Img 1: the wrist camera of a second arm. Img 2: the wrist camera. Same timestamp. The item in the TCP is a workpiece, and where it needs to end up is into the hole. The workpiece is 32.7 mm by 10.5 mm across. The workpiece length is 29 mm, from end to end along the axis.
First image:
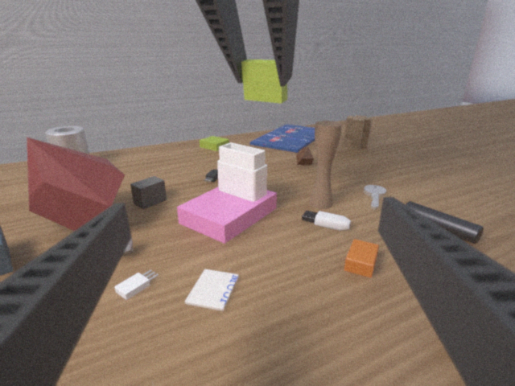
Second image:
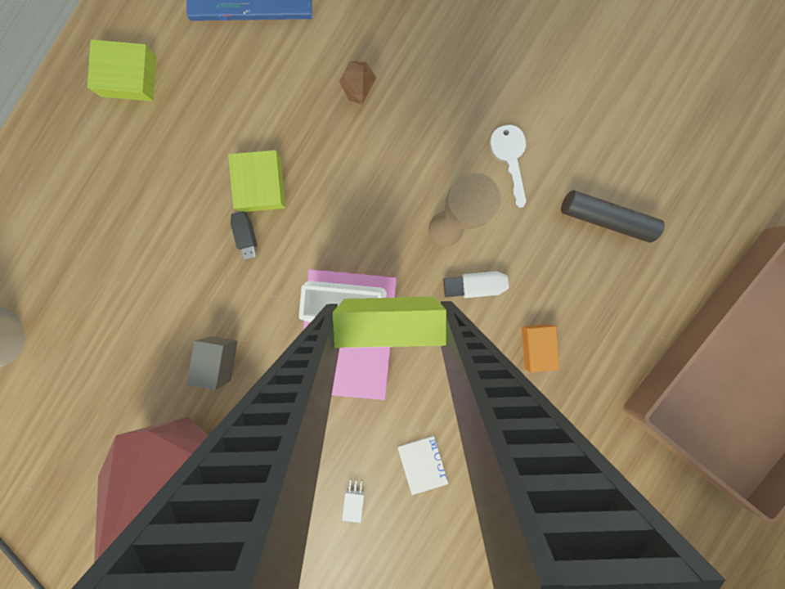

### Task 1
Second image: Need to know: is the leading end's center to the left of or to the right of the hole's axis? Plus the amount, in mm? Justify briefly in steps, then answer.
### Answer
Leading end at [389, 311], hole at [340, 305]
Gap along the axis ≈ 43.5 mm
Pushed straight in, it lands at [388, 306]
Its miss has a component of 48.3 px to the right
Scale that way ≈ 2.07 px/mm
Offset = 48.3 / 2.07 = 23.3 mm
Answer: right, 23.3 mm
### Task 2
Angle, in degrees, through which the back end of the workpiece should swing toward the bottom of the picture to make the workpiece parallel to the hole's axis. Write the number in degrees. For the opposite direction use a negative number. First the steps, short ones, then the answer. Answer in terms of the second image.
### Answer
Leading end at [389, 311]
20 mm back along its center line: [389, 322]
If it were straight, that would be at [389, 315]
The difference has a component of 7.6 px toward the bottom of the picture
At about 3.19 px/mm, that's 7.6 / 3.19 = 2.4 mm
Its back end leans asin(2.4 / 20) = 7° that way, so its leading end points toward the top of the picture
Answer: -7
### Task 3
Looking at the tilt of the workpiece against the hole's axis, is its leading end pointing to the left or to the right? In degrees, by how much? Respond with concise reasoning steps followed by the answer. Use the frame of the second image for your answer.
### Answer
Leading end at [389, 311]
20 mm back along its center line: [389, 322]
If it were straight, that would be at [389, 315]
The difference has a component of 0.2 px to the left
At about 3.19 px/mm, that's 0.2 / 3.19 = 0.1 mm
Its back end leans asin(0.1 / 20) = 0° that way
Answer: 0°
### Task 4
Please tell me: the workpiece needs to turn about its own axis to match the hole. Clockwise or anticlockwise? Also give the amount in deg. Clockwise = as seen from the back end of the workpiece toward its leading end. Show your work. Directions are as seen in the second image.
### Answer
Across its leading end, its midline runs from [344, 312] to [433, 310]
Matched to the hole, that would run from [344, 307] to [433, 315]
So it's rolled about 7° anticlockwise
Answer: clockwise, 7°
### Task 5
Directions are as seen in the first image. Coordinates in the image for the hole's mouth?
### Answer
[241, 148]
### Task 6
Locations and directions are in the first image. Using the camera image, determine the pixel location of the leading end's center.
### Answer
[265, 99]
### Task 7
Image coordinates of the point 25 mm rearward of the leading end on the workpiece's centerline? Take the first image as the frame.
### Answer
[264, 66]
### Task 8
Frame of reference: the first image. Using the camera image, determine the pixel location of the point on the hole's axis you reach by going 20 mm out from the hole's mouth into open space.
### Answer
[241, 125]
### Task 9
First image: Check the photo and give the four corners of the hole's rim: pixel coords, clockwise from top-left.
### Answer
[221, 146], [231, 143], [262, 150], [253, 154]
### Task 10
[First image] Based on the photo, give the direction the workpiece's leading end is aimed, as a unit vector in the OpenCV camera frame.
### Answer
[0.06, 0.86, 0.51]
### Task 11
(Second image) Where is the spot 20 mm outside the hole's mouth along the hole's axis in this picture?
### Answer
[334, 307]
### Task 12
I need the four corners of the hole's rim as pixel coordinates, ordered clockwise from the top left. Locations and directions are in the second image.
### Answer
[305, 288], [377, 295], [375, 322], [303, 315]
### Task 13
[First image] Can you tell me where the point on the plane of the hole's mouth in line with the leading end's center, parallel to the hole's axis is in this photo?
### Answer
[264, 153]
